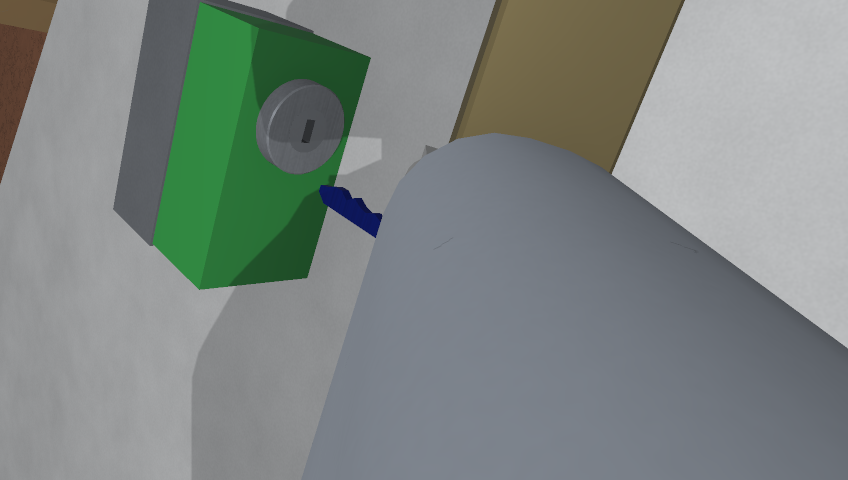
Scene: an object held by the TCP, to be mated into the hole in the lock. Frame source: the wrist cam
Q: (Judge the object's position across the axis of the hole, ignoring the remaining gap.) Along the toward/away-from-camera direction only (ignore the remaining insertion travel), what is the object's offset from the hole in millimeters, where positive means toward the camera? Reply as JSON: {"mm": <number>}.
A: {"mm": -6.0}

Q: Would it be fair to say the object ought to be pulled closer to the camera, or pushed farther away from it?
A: pulled

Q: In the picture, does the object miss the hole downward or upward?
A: It misses downward in the picture.
